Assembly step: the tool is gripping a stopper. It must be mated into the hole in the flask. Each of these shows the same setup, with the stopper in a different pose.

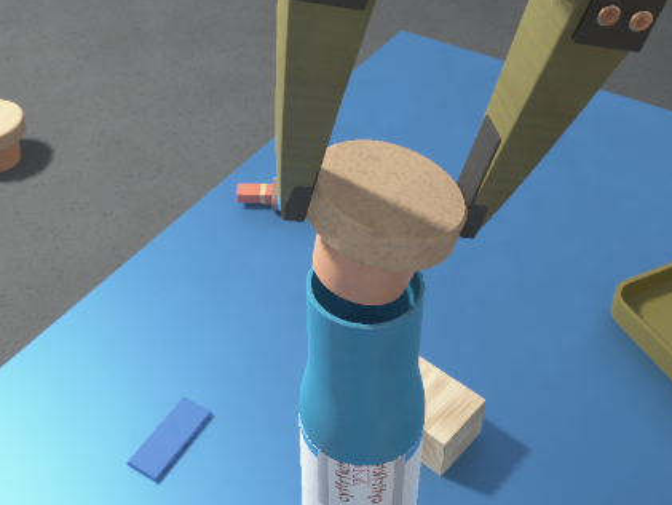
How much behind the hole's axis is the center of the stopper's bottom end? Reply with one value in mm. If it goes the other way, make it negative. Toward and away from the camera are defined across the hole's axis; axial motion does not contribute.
1.1
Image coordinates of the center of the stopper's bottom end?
(359, 269)
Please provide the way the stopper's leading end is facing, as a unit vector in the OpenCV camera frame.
[-0.22, 0.80, 0.56]

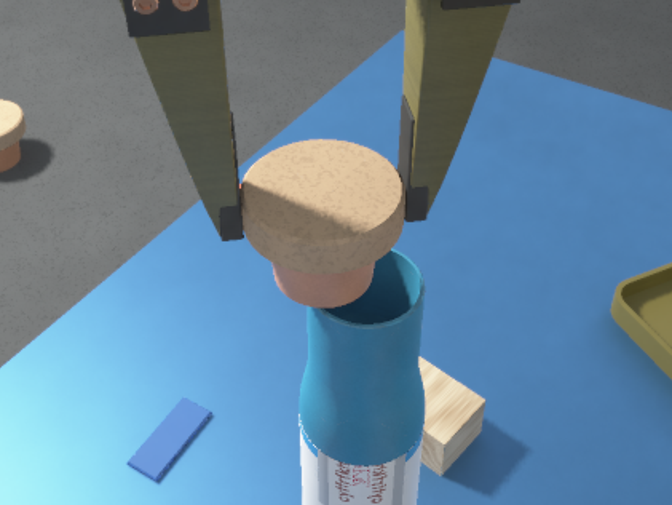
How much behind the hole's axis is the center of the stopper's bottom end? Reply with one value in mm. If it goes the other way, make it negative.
-2.7
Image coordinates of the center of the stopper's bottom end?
(323, 271)
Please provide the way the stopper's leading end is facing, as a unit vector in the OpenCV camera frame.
[0.04, 0.80, 0.60]

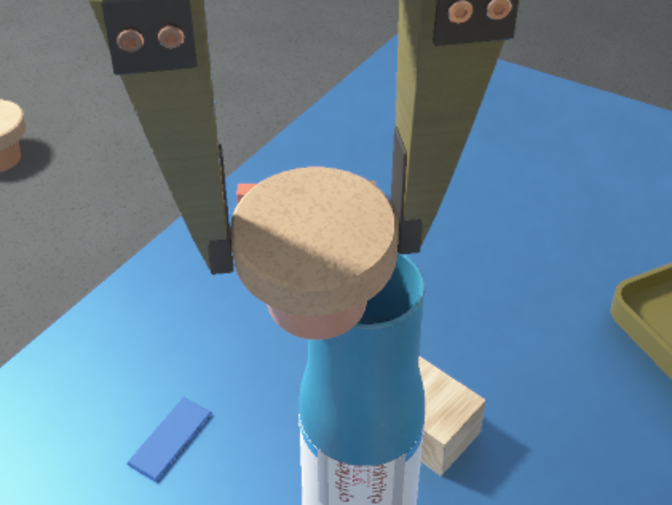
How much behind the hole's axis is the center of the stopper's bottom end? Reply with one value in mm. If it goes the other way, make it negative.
-9.0
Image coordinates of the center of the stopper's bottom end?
(316, 298)
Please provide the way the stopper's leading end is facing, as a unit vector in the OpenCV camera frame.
[0.05, 0.75, 0.66]
